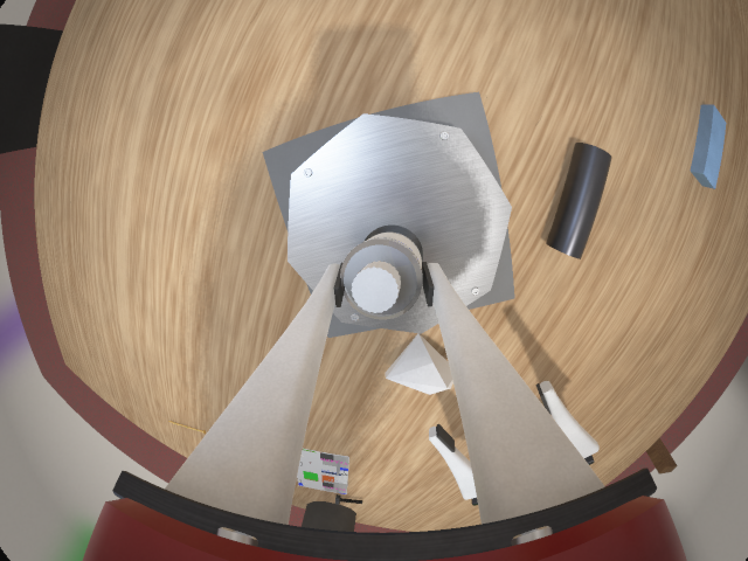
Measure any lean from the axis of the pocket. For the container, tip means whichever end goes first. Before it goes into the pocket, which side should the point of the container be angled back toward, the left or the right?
It should be angled back toward the left.
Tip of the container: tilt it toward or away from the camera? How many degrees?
Toward, 9°
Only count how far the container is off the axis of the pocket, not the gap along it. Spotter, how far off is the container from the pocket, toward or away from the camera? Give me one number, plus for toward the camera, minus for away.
-1 mm
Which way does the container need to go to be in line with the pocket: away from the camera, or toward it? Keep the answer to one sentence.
It needs to go toward the camera.
